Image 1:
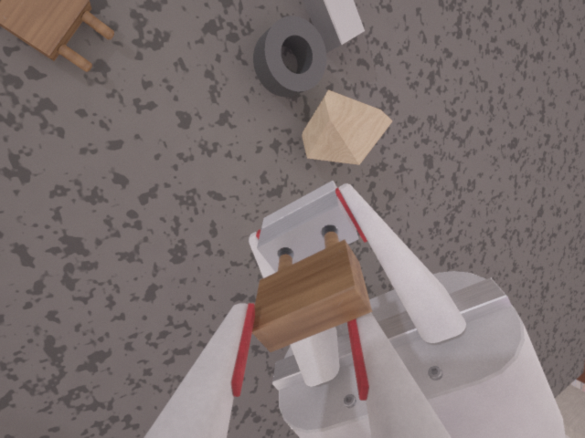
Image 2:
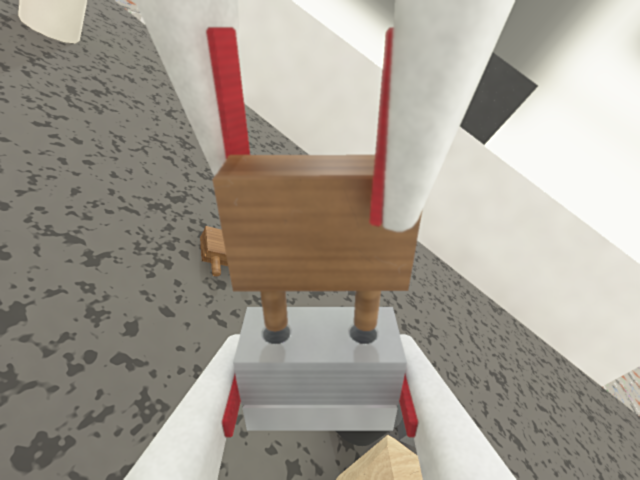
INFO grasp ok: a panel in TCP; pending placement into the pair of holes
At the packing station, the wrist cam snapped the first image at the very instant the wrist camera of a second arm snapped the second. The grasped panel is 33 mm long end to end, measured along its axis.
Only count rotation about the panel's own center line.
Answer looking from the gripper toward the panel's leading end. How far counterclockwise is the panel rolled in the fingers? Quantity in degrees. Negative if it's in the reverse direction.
31
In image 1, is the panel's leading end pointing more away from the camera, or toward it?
away
